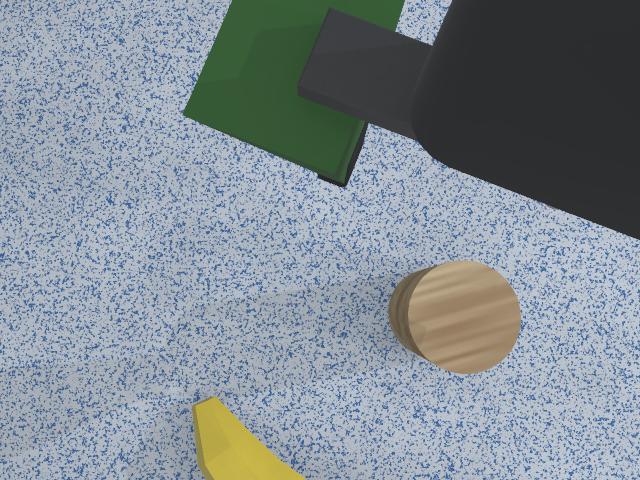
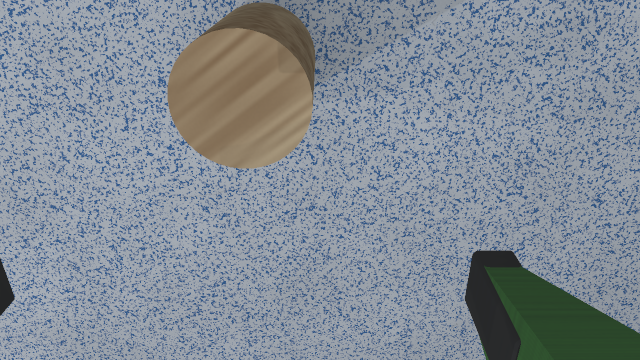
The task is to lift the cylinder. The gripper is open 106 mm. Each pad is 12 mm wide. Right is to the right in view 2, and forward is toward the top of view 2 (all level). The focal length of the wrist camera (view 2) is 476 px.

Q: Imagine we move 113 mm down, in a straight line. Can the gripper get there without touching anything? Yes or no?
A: No
